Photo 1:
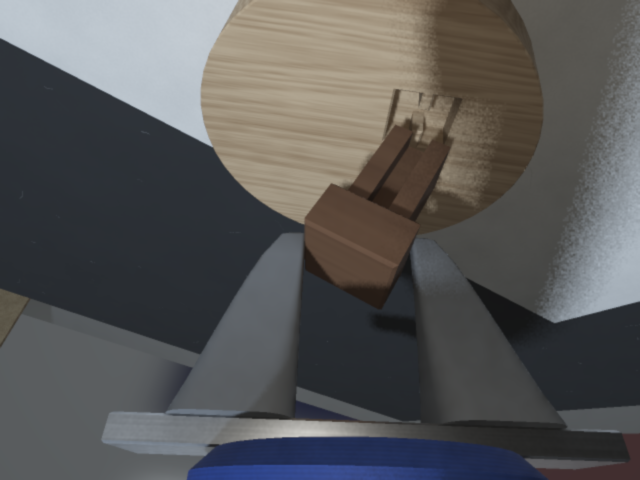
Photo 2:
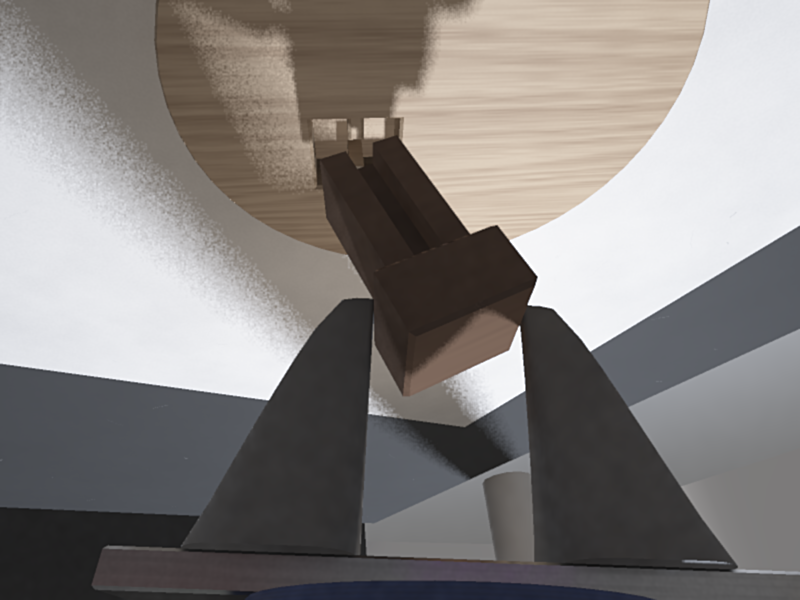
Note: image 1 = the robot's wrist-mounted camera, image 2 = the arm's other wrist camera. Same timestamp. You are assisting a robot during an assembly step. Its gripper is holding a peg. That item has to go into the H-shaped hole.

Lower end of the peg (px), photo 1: [415, 156]
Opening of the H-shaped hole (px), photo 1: [420, 121]
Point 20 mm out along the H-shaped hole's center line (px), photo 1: [418, 161]
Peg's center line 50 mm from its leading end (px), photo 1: [349, 260]
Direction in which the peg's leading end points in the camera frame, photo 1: [0.51, -0.71, 0.49]
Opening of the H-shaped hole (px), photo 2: [356, 155]
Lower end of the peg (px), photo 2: [360, 178]
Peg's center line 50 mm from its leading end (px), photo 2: [459, 330]
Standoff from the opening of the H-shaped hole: 13.5 mm
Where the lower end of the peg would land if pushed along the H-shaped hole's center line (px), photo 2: [357, 142]
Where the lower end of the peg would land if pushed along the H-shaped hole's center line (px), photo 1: [417, 131]

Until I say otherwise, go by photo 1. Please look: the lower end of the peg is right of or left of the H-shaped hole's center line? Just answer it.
Left

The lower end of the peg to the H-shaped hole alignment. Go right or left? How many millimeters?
Right, 1.1 mm

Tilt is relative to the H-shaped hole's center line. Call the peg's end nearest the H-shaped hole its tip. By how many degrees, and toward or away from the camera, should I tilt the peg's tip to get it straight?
4 degrees, toward the camera.

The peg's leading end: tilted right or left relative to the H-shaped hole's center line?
Right

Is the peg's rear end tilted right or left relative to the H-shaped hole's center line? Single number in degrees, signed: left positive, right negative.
21

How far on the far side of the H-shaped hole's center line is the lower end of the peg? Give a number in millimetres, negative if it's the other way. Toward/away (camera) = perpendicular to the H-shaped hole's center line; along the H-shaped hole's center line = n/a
4.5

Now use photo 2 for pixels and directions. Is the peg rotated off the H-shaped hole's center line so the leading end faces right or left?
Left

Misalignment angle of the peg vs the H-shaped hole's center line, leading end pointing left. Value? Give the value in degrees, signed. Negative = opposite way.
21
